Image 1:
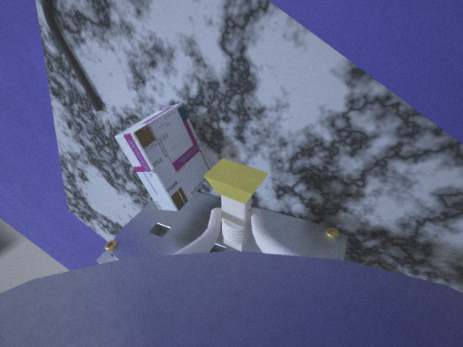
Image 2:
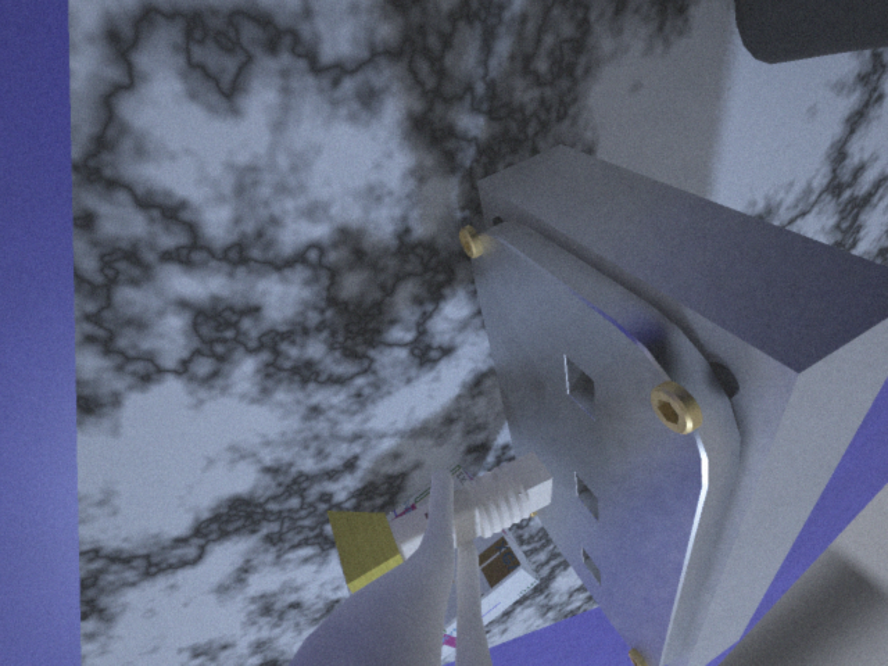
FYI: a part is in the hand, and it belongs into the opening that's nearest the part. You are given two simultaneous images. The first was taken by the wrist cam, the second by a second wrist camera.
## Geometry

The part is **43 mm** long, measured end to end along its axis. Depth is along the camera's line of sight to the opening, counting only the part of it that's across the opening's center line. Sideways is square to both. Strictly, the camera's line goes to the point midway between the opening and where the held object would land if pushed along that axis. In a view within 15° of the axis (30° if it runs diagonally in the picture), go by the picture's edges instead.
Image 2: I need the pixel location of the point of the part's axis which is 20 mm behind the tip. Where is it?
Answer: (458, 518)
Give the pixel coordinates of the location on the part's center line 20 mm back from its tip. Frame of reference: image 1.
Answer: (236, 214)
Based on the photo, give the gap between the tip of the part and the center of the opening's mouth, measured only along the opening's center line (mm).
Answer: 8.6 mm
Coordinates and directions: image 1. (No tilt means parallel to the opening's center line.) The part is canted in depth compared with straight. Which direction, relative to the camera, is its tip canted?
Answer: Away from the camera
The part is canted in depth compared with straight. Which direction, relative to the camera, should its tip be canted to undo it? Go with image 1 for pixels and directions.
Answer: Toward the camera
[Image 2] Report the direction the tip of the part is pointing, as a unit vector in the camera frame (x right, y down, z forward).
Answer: [0.91, -0.35, 0.24]
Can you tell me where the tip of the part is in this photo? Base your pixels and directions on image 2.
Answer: (542, 477)
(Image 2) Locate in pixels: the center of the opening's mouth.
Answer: (586, 497)
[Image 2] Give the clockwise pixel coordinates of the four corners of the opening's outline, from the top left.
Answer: (575, 472), (597, 498), (598, 521), (577, 496)
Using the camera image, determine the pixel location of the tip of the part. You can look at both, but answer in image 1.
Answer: (235, 242)
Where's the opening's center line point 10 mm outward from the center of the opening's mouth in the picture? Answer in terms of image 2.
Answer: (550, 520)
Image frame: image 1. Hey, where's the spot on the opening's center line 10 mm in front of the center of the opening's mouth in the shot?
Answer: (211, 237)
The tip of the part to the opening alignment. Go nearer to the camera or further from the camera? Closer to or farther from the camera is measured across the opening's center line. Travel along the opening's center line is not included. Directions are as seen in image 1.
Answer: Further
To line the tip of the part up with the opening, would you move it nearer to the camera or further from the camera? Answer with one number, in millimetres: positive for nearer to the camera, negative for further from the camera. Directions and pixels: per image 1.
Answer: -5.4
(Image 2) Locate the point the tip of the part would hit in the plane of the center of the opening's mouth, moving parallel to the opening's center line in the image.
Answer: (575, 457)
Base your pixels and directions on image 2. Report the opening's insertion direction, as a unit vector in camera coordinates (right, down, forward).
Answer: [0.87, -0.44, 0.19]
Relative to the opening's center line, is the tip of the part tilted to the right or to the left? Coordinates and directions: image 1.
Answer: Left
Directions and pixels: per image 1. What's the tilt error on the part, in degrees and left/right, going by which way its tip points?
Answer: 6° left
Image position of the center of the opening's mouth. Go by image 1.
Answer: (214, 250)
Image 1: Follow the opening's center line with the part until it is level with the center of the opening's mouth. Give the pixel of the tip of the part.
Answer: (237, 253)
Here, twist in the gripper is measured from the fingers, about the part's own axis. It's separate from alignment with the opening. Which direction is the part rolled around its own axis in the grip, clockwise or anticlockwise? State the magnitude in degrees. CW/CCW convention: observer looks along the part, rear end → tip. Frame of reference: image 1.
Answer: Clockwise, 29 degrees
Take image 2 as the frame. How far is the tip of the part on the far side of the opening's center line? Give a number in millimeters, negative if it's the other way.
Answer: -10.1
